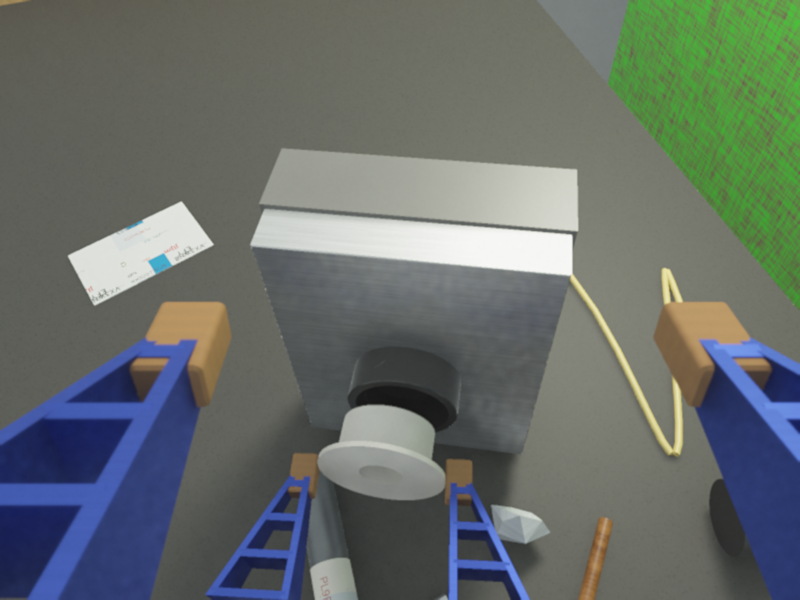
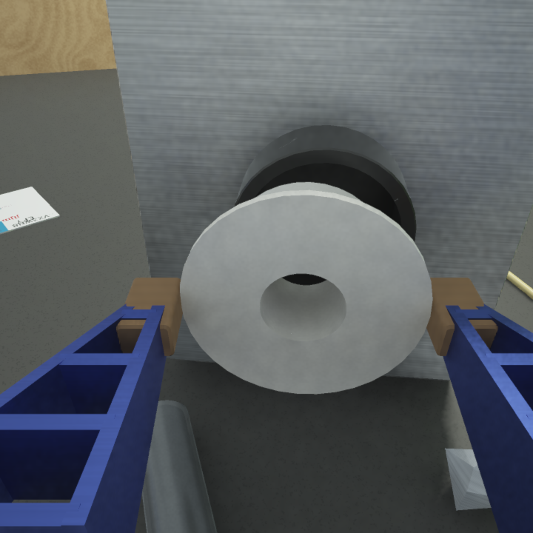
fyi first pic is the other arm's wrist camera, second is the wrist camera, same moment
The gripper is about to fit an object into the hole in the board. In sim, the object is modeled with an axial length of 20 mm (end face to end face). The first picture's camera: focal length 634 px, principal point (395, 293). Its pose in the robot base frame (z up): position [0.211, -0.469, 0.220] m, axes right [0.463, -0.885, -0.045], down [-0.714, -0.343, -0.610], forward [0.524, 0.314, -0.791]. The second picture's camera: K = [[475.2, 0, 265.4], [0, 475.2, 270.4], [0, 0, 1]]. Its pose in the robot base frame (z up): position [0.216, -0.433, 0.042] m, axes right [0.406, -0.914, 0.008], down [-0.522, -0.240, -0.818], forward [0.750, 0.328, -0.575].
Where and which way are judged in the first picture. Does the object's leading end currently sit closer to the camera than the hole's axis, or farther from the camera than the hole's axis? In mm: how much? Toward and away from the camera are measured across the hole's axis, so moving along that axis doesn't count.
Farther, 0.5 mm
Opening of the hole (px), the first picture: (401, 409)
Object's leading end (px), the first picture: (389, 427)
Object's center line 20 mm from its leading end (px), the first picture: (380, 474)
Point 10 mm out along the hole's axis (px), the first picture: (398, 431)
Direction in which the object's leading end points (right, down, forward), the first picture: [0.16, -0.78, 0.60]
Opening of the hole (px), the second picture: (321, 237)
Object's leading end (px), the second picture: (305, 255)
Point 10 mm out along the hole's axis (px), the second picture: (321, 258)
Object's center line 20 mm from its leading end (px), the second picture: (302, 308)
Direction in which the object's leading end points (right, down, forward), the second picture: [0.10, -0.56, 0.82]
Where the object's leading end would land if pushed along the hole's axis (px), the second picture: (306, 236)
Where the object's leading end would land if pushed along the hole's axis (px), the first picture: (392, 408)
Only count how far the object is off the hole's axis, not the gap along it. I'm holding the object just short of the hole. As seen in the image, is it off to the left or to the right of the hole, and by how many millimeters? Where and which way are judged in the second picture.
To the left, 3.8 mm
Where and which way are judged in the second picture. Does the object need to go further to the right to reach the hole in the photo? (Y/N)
Y
